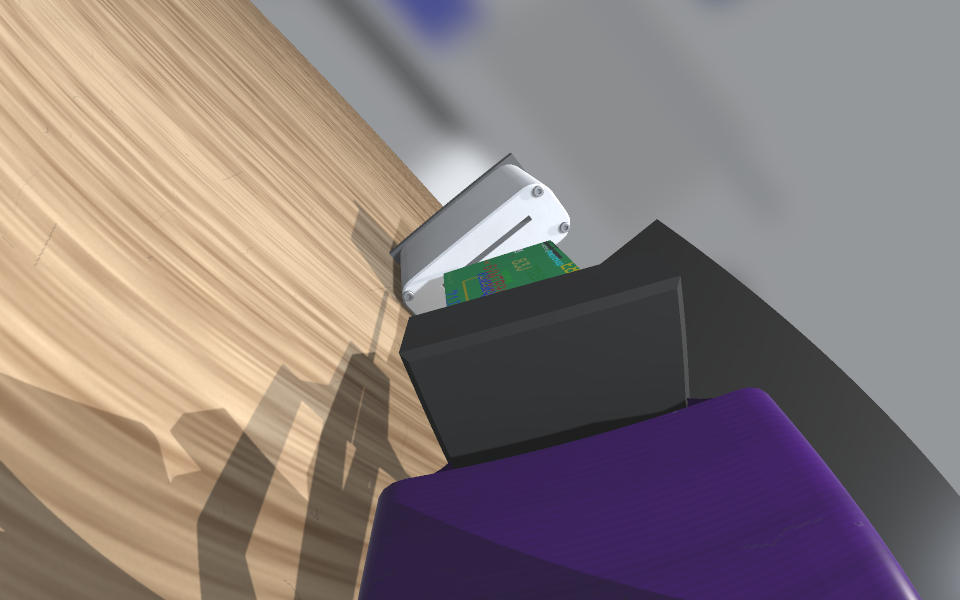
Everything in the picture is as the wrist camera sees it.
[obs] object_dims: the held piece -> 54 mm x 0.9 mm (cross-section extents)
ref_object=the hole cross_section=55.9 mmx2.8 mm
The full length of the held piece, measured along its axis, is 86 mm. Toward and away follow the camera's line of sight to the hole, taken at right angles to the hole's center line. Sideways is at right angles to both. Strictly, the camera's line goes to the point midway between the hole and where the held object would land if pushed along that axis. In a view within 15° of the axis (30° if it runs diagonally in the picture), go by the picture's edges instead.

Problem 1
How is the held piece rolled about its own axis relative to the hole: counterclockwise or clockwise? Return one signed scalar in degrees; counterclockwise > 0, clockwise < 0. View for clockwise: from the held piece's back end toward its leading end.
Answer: -22
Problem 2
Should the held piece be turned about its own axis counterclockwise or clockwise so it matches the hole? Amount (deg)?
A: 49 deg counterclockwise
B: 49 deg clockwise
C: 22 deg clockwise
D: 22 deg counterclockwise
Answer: D
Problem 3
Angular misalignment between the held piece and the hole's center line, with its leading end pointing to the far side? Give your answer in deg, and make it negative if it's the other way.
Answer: 6
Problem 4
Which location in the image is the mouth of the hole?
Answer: (486, 252)
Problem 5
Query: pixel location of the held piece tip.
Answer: (497, 257)
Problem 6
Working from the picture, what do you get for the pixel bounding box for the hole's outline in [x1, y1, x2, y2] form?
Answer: [441, 215, 531, 289]
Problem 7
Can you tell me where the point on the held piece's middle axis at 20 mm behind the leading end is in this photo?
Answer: (503, 269)
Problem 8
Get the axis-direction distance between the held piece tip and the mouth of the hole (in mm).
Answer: 9.0
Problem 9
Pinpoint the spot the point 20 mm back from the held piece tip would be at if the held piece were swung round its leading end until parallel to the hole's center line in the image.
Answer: (506, 273)
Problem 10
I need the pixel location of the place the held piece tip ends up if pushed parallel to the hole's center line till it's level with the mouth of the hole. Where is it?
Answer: (493, 250)
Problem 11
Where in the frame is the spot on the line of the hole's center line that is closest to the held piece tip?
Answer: (489, 259)
